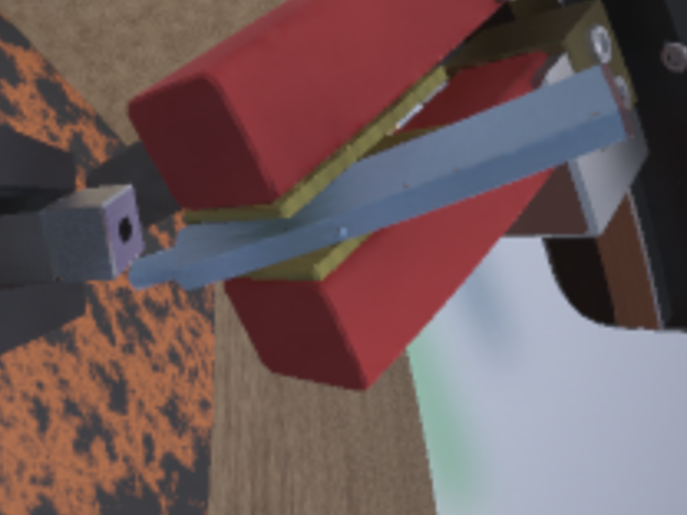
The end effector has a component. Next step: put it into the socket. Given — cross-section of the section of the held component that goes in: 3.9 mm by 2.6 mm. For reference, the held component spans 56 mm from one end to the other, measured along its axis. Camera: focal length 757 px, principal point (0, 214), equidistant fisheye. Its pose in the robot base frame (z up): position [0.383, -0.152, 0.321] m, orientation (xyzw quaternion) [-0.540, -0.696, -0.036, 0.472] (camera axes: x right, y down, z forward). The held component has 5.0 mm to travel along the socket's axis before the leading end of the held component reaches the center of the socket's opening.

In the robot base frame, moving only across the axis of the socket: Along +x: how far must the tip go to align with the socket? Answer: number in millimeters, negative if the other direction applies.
-9.5
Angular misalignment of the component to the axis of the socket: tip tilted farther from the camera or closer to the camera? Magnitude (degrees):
13.8° farther
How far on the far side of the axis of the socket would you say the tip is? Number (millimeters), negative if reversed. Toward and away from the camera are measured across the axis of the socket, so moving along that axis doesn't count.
-9.7
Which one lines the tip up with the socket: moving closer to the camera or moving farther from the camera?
farther
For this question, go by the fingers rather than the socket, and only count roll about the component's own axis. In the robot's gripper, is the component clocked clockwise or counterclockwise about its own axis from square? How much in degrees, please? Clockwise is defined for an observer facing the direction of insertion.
Hard to tell from this view: probably between 9.0° clockwise and 37.0° counterclockwise. I'd look again from closer, or from another side.
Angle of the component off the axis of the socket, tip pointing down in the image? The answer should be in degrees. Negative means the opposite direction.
12.7
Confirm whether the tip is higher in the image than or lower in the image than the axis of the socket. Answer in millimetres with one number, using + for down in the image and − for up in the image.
5.7
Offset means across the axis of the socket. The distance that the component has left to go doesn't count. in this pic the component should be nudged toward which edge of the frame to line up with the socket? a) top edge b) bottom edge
a
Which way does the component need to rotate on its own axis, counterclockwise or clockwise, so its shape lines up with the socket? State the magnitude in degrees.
Can't tell exactly from this view: probably between 50.0° clockwise and 3.0° clockwise. I'd look again from closer, or from another side.
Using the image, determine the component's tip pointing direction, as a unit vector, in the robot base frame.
[-0.20, 0.04, -0.98]
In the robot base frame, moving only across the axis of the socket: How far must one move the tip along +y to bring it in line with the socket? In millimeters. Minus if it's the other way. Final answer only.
5.9
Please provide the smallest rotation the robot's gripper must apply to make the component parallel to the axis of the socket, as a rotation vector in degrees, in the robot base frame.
[-18, 5, 4]
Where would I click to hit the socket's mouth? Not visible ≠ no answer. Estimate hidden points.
(125, 229)
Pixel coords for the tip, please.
(136, 275)
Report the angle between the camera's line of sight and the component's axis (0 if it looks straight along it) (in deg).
54.6
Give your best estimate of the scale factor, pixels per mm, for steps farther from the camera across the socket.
2.9
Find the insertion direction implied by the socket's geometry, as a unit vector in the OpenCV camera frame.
[-0.84, 0.09, 0.53]
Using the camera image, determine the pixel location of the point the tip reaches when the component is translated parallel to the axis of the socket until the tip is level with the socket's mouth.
(97, 277)
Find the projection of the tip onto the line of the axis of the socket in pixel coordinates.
(161, 226)
